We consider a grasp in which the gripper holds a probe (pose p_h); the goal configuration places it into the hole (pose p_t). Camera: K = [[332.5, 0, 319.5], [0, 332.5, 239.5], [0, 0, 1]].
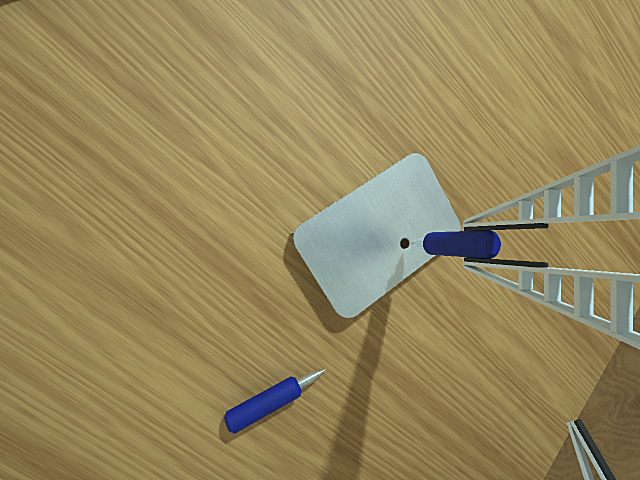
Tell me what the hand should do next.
It's lined up and straight, so guide it straight in.
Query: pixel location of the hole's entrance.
[405, 243]
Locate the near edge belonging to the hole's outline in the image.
[400, 243]
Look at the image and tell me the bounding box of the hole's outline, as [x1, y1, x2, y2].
[400, 238, 410, 248]
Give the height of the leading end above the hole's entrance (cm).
0.72 cm
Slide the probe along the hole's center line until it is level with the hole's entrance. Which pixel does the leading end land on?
[405, 243]
